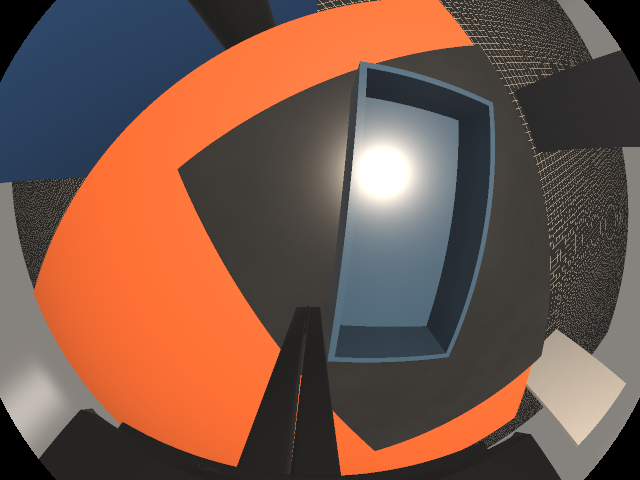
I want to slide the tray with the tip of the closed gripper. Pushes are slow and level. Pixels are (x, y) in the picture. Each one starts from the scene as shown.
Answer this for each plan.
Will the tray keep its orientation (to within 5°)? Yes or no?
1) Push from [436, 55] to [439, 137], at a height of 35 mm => Yes
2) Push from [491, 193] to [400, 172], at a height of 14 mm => No
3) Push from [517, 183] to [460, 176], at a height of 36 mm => No
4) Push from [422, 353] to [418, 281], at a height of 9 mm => Yes
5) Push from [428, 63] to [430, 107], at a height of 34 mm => Yes
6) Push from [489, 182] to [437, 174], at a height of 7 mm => No
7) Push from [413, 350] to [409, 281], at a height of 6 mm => Yes
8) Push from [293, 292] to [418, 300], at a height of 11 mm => No
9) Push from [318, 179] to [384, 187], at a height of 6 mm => No
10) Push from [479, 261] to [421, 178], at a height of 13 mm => No
